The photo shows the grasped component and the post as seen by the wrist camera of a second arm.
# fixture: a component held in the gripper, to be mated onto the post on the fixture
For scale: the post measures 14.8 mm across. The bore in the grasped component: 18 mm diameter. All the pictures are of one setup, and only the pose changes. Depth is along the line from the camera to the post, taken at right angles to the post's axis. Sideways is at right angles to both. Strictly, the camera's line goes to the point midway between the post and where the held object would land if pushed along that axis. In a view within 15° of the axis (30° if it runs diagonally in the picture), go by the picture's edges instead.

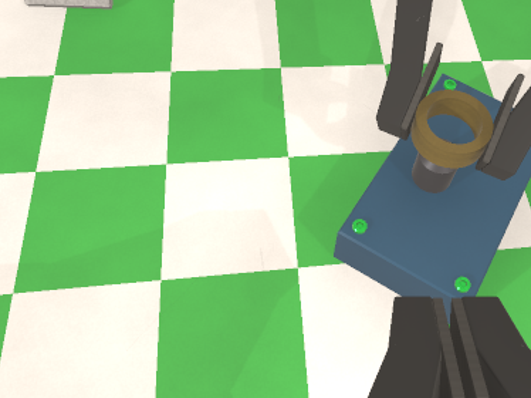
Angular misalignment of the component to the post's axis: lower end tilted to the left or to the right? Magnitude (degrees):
0 deg
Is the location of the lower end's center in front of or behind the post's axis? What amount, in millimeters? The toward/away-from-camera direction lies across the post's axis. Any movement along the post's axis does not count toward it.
0.0 mm
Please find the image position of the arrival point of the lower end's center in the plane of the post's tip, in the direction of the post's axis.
(441, 152)

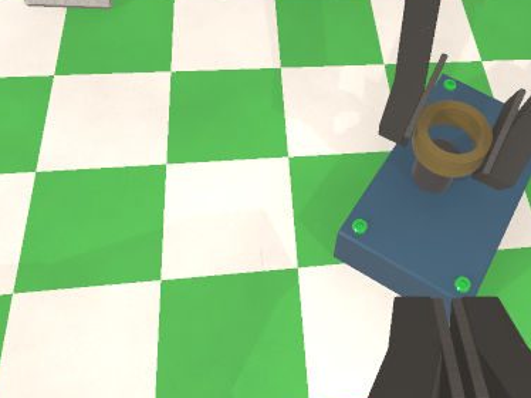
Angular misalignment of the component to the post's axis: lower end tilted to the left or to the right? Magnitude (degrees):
0 deg
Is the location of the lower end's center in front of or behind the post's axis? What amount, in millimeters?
0.0 mm
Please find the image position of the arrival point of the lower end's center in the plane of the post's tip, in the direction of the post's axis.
(444, 153)

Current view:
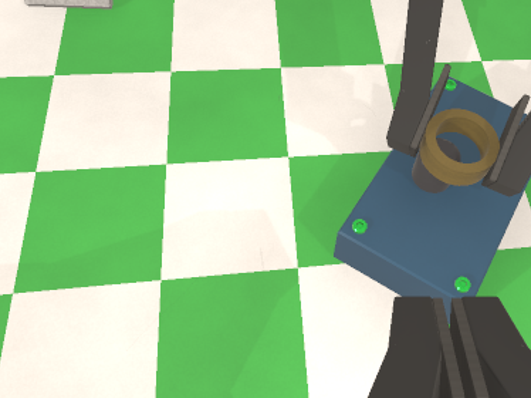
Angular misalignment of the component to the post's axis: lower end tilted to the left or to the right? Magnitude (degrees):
2 deg left
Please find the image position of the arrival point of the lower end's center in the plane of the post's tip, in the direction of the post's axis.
(453, 156)
